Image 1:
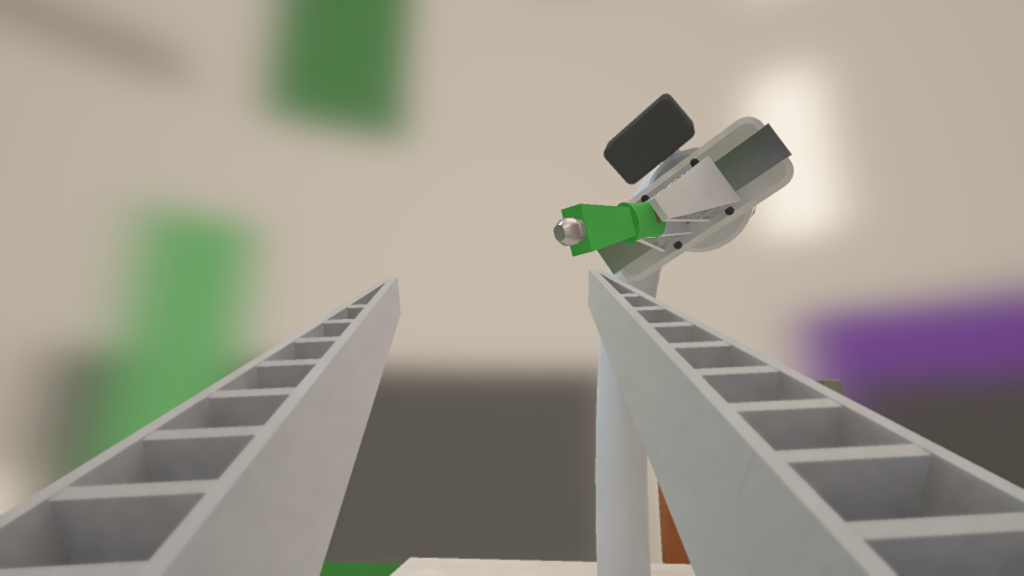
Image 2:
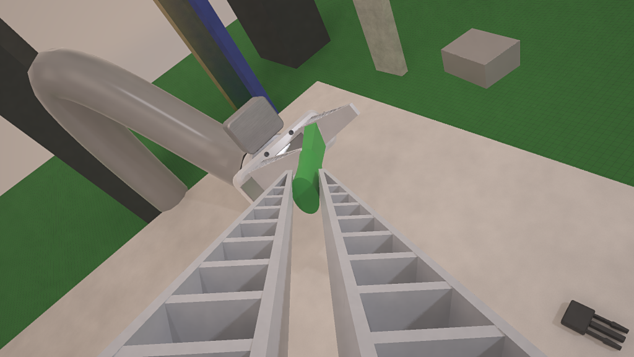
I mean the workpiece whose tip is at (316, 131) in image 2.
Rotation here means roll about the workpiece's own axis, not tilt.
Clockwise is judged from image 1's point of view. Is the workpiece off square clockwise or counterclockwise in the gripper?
Clockwise
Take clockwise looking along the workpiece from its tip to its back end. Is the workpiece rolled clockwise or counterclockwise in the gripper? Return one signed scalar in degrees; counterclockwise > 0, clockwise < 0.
-21
